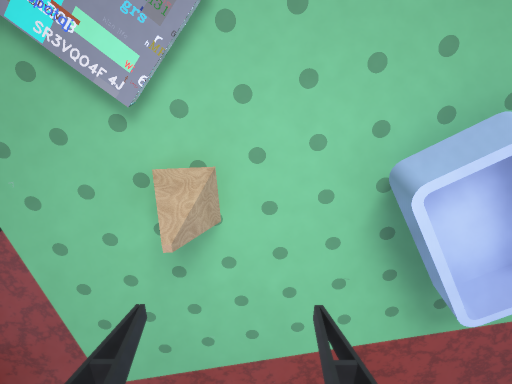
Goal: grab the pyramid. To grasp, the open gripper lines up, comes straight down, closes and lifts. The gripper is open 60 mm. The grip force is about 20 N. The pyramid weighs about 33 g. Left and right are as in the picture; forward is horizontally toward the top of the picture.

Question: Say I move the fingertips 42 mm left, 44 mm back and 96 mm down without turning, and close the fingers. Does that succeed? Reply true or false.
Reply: false

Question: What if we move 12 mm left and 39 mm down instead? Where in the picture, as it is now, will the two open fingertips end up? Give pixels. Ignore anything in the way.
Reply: (145, 247) and (274, 248)

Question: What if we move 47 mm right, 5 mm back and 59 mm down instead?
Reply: (270, 230) and (384, 231)

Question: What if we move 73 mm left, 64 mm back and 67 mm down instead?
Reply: (75, 305) and (171, 306)
